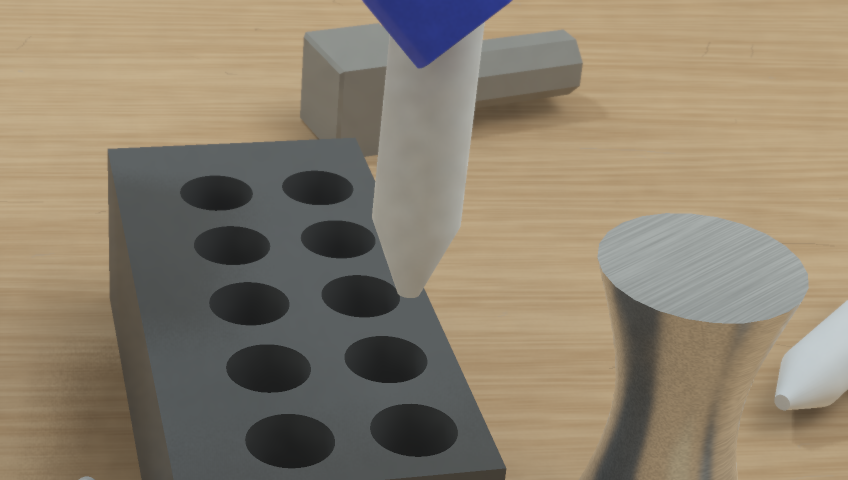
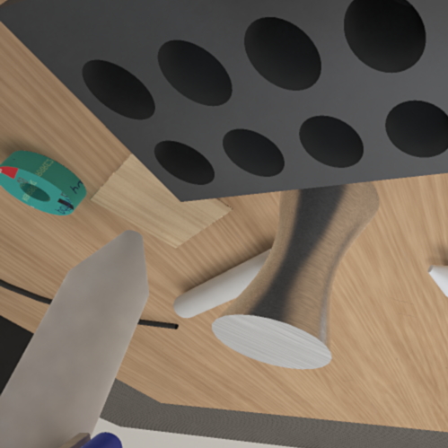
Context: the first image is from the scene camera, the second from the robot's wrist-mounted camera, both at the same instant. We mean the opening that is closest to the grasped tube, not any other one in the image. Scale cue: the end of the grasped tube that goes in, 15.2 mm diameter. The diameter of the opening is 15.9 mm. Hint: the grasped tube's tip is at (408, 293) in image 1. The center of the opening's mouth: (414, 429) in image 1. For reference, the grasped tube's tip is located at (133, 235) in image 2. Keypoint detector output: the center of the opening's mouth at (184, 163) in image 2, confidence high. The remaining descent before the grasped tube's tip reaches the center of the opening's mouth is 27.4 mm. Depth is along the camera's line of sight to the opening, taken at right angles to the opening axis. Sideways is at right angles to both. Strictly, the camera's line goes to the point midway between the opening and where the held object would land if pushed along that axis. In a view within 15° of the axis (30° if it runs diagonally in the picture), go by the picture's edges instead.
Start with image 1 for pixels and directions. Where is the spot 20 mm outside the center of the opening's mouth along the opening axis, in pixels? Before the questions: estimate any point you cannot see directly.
(422, 337)
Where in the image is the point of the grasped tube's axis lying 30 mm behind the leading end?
(426, 130)
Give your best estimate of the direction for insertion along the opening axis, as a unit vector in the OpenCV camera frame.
[-0.08, 0.86, 0.50]
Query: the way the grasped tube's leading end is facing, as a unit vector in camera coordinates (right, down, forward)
[-0.10, 0.92, 0.37]
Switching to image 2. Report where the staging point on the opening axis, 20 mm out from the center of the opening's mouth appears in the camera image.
(147, 218)
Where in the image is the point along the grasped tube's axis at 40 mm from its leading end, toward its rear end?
(50, 409)
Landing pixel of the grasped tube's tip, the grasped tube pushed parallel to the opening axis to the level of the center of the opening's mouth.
(187, 155)
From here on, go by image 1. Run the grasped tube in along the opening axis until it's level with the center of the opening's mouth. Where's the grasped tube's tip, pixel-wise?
(397, 421)
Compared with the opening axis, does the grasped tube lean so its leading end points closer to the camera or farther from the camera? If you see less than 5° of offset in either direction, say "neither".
closer
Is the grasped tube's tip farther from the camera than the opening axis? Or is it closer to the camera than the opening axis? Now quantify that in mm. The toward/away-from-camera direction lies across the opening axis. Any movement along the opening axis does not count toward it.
farther, 2.1 mm
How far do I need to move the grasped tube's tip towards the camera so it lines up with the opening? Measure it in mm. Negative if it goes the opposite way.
2.1
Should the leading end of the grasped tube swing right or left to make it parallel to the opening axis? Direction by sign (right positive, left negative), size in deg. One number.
1
